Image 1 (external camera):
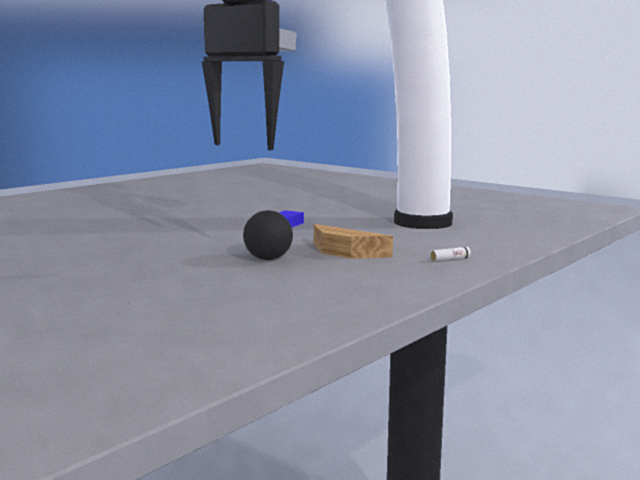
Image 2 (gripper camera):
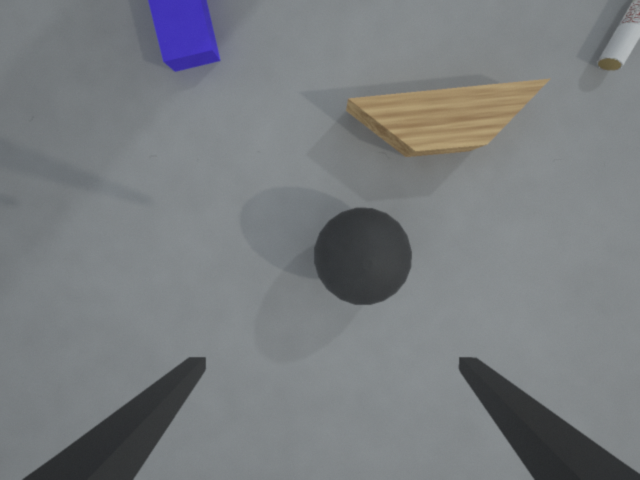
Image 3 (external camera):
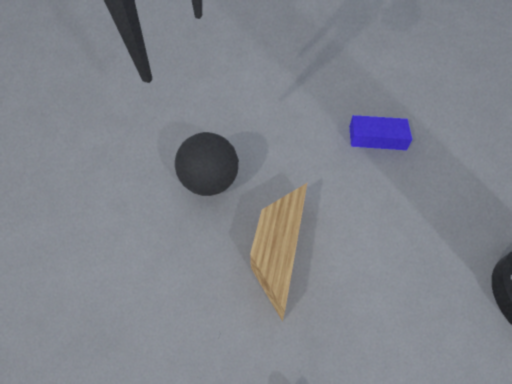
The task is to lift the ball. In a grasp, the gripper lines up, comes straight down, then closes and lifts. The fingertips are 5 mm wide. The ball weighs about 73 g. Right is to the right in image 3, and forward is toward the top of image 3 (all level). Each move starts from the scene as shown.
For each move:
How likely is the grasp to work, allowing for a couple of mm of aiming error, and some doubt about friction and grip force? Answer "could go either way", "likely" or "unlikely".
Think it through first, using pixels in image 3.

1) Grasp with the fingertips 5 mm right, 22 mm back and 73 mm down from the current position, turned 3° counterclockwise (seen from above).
Open fingertips: (175, 171) and (209, 105)
Their height above the table: 66 mm
Way in: clear.
Between the pads: nothing. They close 5 mm short of it.
Answer: unlikely

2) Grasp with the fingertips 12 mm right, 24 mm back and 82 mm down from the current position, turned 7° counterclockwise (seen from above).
Open fingertips: (189, 181) and (213, 114)
Their height above the table: 56 mm
Way in: clear.
The fingers overlap it by 5 mm from their tips.
They meet a corner or a slope.
That's too steep for friction to hold.
Answer: unlikely

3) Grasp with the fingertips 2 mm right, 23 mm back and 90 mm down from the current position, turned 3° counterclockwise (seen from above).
Open fingertips: (175, 185) and (207, 119)
Their height above the table: 49 mm
Way in: clear.
The fingers overlap it by 11 mm from their tips.
They meet a corner or a slope.
That's too steep for friction to hold.
Answer: unlikely

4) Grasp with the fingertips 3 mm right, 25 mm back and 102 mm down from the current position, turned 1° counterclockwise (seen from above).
Open fingertips: (178, 194) and (211, 129)
Their height above the table: 37 mm
Way in: clear.
The fingers overlap it by 24 mm from their tips.
Width at the pads: 57 mm
Once gripped, the pads press on it about 20° from head-on.
Weight: about 73 g
Center of mass: (207, 164), 10 mm horizontally from the middle of where it's gripped
The pads can hold that.
Answer: likely

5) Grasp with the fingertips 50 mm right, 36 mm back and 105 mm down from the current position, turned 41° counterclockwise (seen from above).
Open fingertips: (228, 140) and (263, 204)
Their height above the table: 34 mm
Way in: clear.
The fingers overlap it by 11 mm from their tips.
They only catch its edge, so the first finger pushes it aside.
Answer: unlikely

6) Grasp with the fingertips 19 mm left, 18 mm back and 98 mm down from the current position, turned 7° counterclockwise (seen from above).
Open fingertips: (158, 186) and (185, 121)
Their height above the table: 40 mm
Way in: clear.
Between the pads: nothing. They close 1 mm to the side of it.
Answer: unlikely
